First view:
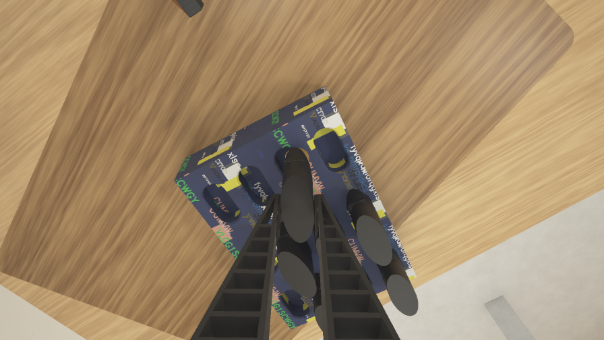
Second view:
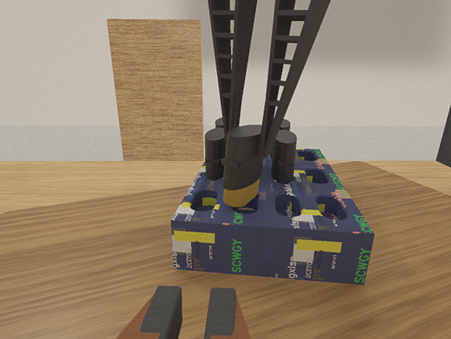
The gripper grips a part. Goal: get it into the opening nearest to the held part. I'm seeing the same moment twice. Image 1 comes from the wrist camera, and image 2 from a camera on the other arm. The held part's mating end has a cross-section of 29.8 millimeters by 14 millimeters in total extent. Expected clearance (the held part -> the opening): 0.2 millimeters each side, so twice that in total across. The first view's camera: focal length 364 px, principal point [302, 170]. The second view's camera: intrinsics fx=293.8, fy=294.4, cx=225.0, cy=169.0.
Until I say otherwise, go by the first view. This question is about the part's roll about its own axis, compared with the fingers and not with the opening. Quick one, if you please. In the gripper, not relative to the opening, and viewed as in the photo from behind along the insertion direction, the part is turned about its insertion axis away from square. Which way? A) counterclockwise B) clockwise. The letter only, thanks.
A
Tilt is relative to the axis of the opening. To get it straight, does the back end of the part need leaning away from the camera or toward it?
Toward the camera
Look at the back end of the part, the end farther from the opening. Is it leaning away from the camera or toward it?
Away
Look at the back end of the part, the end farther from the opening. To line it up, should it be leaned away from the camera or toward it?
Toward it
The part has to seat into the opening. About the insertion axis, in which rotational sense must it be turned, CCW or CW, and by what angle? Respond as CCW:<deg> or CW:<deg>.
CCW:22
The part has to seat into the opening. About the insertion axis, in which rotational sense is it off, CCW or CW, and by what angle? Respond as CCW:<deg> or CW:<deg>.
CW:22
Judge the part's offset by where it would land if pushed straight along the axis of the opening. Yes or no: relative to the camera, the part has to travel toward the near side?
No
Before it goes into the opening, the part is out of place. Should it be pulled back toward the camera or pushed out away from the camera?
Pushed out
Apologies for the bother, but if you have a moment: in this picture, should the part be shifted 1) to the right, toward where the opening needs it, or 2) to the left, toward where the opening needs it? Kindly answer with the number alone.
2
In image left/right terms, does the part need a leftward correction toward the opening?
Yes
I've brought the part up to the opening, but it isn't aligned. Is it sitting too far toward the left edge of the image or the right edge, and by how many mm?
The right edge, 2.7 mm
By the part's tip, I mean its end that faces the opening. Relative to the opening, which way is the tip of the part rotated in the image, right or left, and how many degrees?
Right, 4 degrees
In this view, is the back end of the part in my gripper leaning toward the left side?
Yes
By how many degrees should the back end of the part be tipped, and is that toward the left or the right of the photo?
4°, toward the right.
